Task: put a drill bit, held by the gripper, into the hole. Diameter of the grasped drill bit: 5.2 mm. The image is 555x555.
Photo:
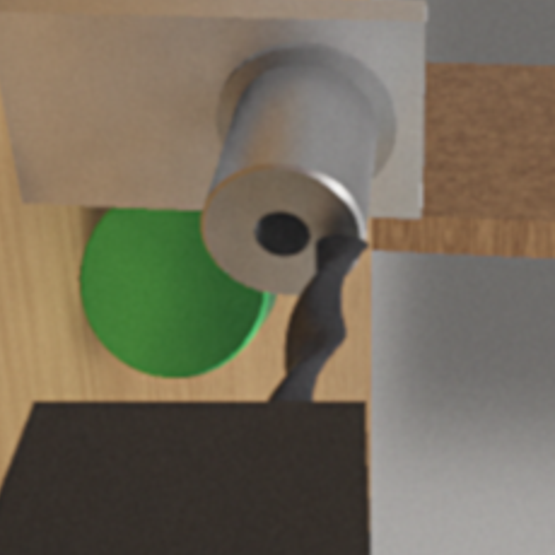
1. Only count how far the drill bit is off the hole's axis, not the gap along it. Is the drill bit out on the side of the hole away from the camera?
No
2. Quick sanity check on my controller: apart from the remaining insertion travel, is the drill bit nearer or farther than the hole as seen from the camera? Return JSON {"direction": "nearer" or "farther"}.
{"direction": "nearer"}
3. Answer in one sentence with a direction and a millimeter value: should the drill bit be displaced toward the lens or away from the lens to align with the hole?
It should be displaced 1.1 mm away from the lens.
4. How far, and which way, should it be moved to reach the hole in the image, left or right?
5.7 mm left
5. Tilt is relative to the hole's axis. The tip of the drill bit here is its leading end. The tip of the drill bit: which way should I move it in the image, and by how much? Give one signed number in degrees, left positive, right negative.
5°
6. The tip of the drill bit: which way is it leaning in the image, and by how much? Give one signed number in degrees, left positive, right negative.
-5°
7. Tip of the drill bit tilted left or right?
Right
